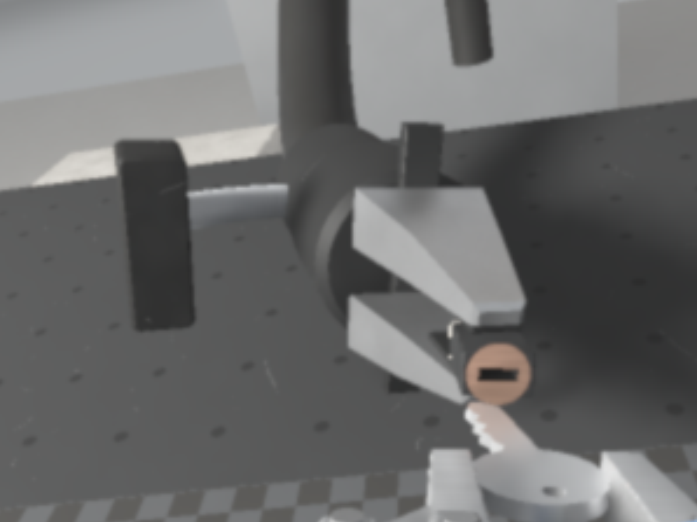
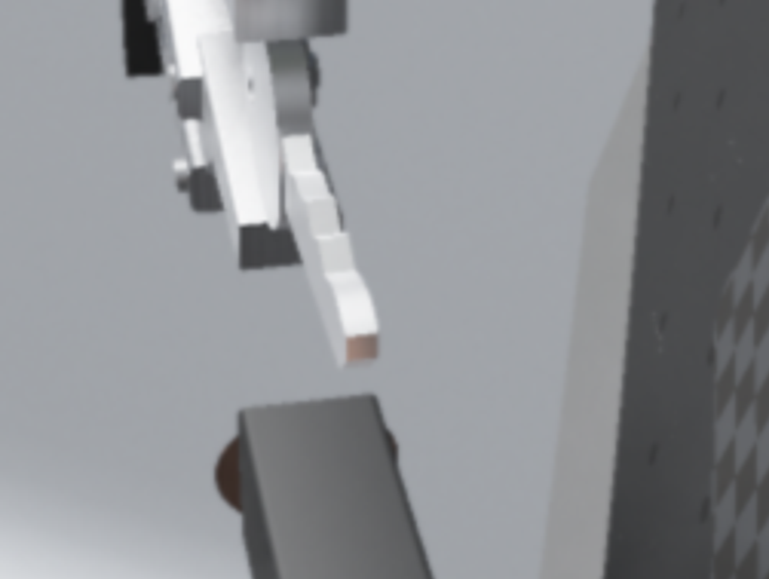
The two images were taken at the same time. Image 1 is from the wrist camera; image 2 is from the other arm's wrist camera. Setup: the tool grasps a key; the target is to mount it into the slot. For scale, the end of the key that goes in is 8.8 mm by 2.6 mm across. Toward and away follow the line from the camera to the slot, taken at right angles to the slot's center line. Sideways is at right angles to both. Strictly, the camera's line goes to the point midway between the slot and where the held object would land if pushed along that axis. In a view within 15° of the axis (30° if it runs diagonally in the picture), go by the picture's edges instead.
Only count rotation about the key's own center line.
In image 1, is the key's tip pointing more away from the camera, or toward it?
Away

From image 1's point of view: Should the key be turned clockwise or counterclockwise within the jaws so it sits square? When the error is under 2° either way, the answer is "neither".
neither

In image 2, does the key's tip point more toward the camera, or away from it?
Toward
